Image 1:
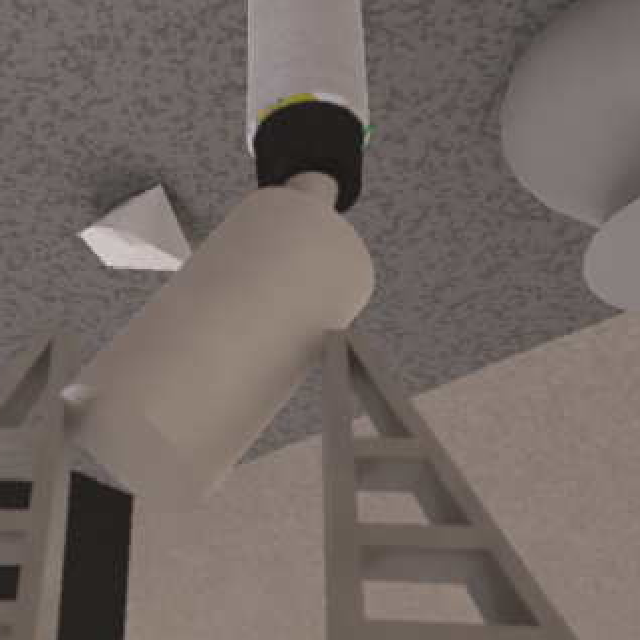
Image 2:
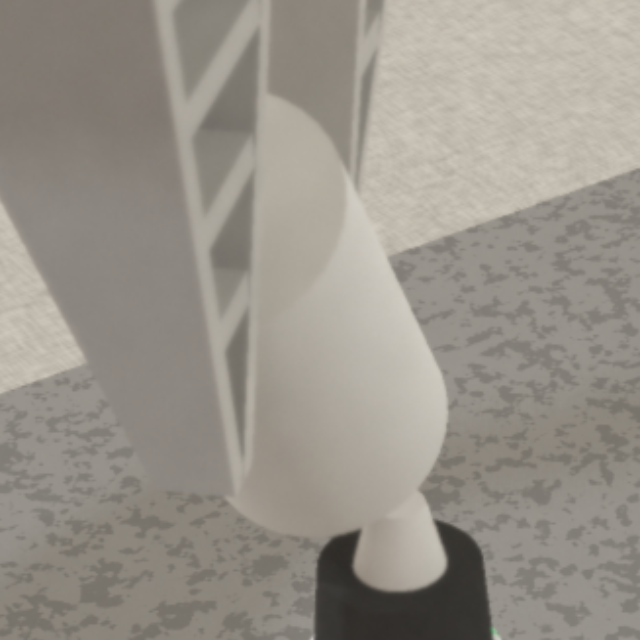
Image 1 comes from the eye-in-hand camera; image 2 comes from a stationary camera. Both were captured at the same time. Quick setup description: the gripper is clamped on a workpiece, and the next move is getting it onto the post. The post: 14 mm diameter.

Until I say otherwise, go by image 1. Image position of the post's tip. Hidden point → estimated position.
(310, 226)

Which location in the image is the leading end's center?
(304, 250)

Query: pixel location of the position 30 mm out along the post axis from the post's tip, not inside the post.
(317, 446)

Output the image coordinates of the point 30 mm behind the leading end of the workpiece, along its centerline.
(145, 432)

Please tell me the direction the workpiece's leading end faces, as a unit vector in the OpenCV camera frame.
[0.63, -0.67, 0.39]

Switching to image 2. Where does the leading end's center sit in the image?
(325, 422)

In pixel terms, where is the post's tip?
(397, 502)

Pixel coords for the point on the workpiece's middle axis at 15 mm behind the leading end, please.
(275, 334)

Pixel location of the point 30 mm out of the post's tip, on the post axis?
(381, 143)

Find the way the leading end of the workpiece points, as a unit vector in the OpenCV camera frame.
[0.16, 0.44, 0.89]

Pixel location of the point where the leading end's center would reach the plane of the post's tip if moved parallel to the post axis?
(330, 506)

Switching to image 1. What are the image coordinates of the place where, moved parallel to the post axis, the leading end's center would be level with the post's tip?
(303, 200)

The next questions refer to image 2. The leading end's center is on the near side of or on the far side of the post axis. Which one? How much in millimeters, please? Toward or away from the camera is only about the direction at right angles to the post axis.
0.0 mm

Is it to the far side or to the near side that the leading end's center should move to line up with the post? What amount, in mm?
0.0 mm

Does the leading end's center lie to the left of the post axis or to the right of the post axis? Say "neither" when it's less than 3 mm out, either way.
Left

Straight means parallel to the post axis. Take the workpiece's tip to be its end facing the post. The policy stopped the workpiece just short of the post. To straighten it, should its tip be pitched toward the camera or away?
Its tip should be pitched toward the camera.

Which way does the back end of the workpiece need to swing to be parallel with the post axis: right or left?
Right

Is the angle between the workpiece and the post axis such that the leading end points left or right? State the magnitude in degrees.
Right, 12 degrees

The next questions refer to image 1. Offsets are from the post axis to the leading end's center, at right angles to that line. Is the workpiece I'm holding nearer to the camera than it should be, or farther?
It's nearer than it should be.

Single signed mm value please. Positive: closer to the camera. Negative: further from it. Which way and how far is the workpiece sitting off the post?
4.9
